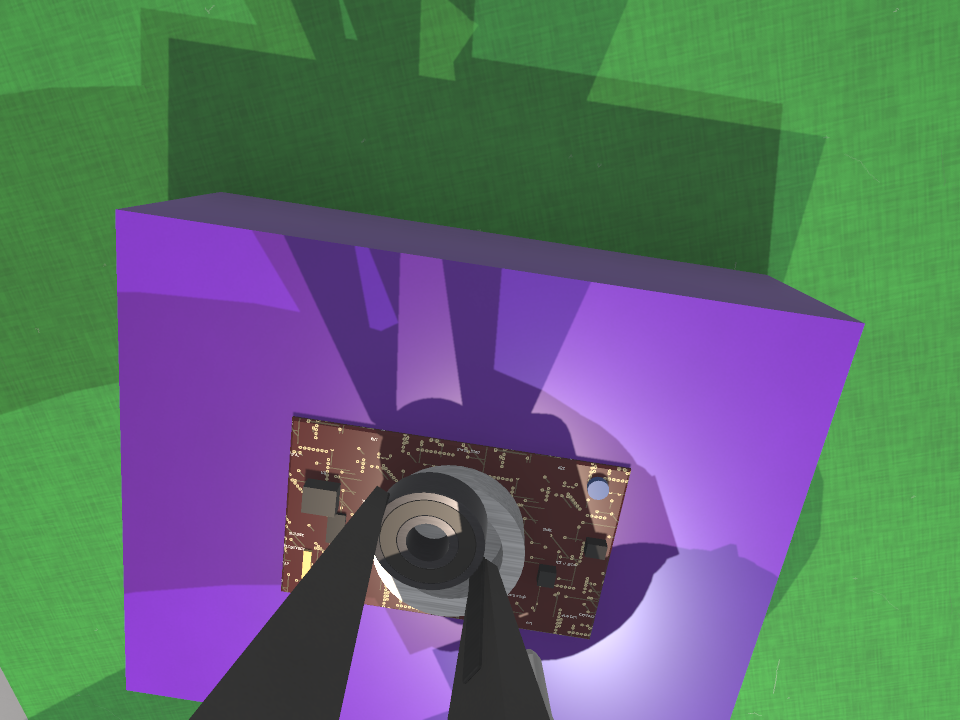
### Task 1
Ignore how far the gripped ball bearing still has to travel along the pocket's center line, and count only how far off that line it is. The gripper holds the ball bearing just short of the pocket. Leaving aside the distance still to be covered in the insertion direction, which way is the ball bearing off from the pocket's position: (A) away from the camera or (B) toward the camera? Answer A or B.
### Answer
B
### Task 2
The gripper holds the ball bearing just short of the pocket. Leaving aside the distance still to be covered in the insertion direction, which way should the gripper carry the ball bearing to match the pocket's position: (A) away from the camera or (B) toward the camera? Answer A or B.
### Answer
A
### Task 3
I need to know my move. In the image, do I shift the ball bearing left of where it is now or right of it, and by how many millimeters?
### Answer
Right of it, 6.1 mm
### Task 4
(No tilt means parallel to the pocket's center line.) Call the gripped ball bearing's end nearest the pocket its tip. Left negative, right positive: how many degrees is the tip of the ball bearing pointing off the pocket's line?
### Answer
2°
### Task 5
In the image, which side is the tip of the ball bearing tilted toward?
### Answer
Right
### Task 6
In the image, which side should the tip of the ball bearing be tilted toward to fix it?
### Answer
Left
